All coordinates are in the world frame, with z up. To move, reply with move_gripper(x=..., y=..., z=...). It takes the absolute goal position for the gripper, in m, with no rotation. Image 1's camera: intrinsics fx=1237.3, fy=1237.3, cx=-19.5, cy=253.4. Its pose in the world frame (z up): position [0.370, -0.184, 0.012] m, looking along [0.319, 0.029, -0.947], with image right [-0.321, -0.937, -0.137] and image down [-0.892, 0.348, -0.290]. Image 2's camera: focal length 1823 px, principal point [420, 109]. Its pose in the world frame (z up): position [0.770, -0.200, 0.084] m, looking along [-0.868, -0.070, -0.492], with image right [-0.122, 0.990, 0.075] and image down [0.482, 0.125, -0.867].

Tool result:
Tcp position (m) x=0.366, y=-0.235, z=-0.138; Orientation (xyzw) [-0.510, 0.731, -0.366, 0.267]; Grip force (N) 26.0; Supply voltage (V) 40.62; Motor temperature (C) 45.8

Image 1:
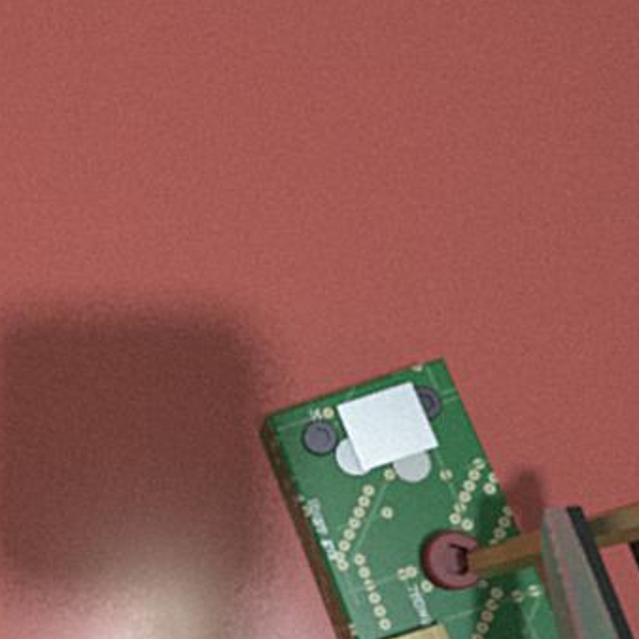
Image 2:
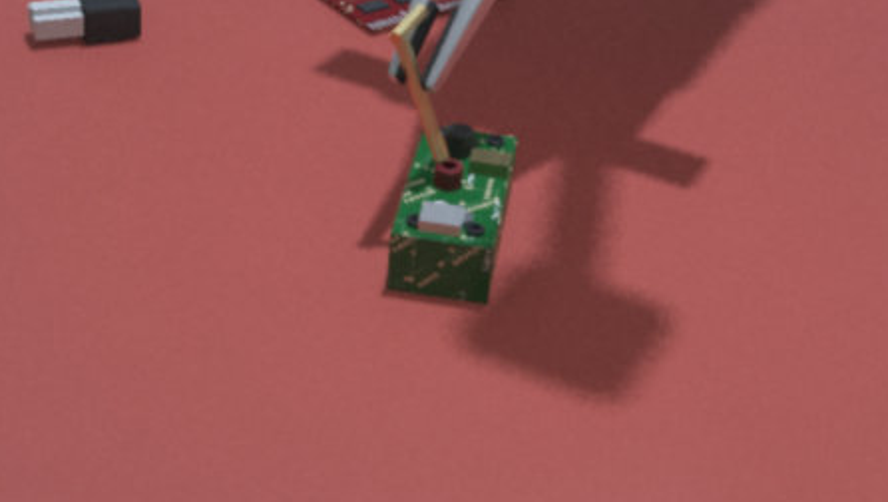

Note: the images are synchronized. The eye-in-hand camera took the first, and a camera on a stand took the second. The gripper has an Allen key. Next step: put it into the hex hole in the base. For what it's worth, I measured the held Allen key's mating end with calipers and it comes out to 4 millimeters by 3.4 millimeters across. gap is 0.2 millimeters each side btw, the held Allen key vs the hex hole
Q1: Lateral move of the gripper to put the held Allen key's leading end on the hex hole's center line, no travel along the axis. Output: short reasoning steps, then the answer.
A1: Now at x=0.366, y=-0.235, z=-0.138
Move by x=0.001, y=0.002, z=0.000
x: 0.366 + 0.001 = 0.367
y: -0.235 + 0.002 = -0.233
z: -0.138 + 0.000 = -0.138
Answer: move_gripper(x=0.367, y=-0.233, z=-0.138)

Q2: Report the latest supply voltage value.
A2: 40.62 V

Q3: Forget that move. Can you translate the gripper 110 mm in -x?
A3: move_gripper(x=0.256, y=-0.235, z=-0.138)
